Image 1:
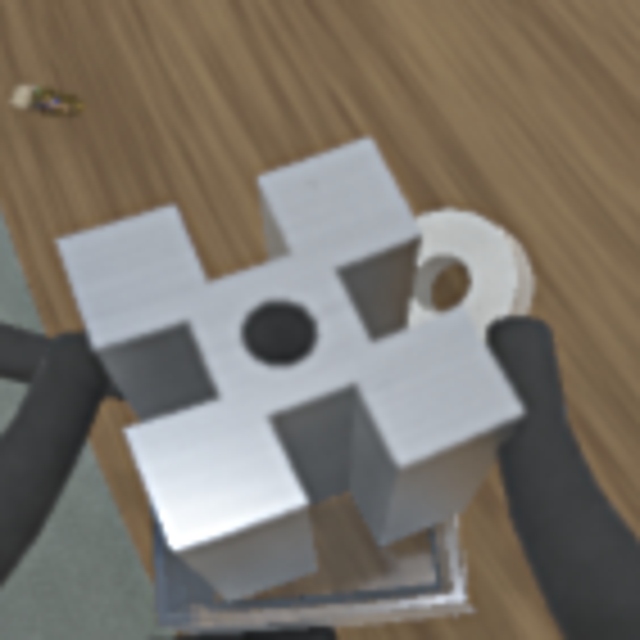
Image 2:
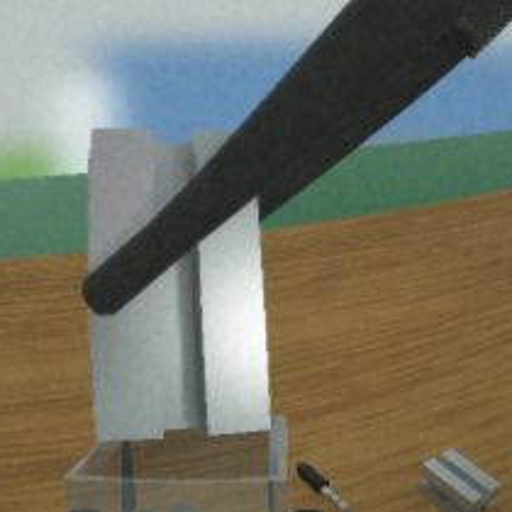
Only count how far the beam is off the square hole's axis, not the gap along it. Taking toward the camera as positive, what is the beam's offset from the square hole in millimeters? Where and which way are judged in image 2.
-2 mm
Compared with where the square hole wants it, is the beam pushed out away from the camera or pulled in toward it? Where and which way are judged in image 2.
Pushed out
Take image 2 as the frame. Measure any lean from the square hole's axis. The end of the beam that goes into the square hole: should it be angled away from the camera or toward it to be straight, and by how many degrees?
Away from the camera, 7.0°
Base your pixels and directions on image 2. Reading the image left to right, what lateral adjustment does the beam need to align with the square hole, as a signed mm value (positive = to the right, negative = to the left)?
+3 mm
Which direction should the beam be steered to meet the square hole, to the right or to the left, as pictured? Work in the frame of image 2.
It should be steered to the right.
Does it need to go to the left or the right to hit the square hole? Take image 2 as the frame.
right
